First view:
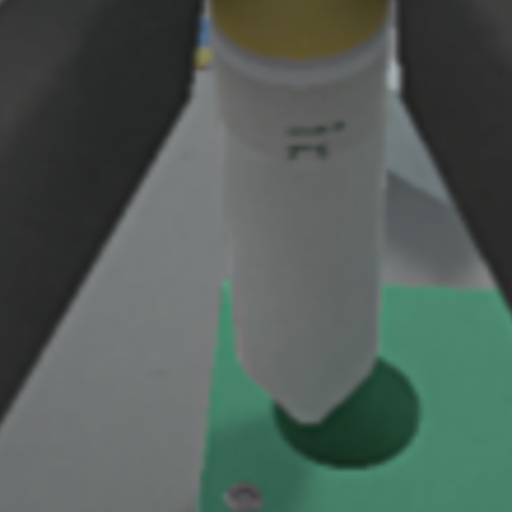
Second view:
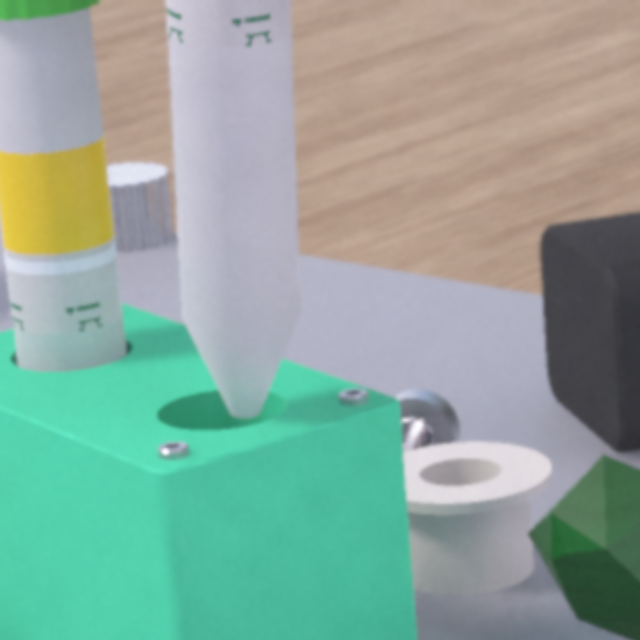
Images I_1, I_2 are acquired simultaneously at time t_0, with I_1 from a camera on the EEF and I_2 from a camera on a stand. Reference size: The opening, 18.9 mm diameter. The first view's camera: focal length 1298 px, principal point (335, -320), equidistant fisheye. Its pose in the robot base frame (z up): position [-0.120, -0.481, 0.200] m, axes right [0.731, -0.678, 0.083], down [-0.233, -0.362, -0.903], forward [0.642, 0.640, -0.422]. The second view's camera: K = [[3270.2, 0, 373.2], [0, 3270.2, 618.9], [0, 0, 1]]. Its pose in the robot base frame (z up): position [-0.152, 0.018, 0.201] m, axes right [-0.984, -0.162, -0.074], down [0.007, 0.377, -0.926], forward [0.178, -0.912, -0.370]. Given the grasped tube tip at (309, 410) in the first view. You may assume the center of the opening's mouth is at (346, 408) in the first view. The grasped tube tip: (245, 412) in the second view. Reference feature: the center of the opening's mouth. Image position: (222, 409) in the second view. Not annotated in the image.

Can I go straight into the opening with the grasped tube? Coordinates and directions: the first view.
Not yet. Swing the grasped tube's back end 5° right, pivoting on its bottom. Shift the grasped tube 4.6 mm right and 1.3 mm away from the camera. Then push it straight in.
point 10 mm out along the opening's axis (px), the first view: (354, 364)
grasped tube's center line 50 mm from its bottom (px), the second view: (231, 73)
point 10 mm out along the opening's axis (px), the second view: (215, 343)
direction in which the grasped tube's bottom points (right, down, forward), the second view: [0.02, 0.90, 0.43]
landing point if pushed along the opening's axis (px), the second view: (245, 414)
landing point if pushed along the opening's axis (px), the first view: (309, 411)
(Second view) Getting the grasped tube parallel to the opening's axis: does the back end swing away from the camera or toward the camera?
away
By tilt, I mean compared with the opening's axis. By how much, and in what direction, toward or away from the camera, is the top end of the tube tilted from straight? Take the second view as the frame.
4° toward the camera
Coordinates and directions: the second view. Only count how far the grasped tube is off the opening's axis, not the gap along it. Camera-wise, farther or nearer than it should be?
Nearer
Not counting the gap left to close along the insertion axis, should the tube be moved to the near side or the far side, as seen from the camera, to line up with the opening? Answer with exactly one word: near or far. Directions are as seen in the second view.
far
